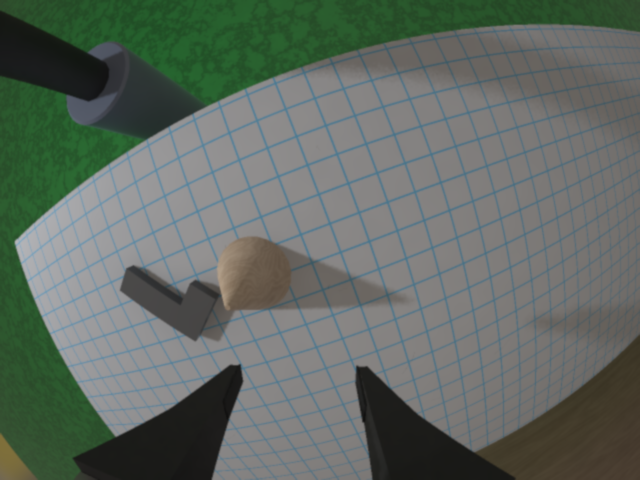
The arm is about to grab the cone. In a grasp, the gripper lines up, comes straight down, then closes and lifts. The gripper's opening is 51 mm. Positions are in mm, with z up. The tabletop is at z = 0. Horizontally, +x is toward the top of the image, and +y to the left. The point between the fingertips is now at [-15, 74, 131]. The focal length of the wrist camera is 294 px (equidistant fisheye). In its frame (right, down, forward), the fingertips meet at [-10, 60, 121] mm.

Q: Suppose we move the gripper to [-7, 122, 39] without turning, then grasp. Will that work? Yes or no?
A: Yes

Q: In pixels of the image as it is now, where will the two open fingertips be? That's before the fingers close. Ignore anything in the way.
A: [210, 290] and [275, 291]

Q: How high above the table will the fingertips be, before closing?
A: 39 mm

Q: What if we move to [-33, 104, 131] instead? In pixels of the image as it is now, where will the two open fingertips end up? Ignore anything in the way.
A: [190, 395] and [289, 404]

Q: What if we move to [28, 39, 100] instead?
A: [319, 265] and [418, 263]

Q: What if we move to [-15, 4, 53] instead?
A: [369, 308] and [437, 304]

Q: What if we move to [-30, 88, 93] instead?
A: [236, 356] and [322, 358]
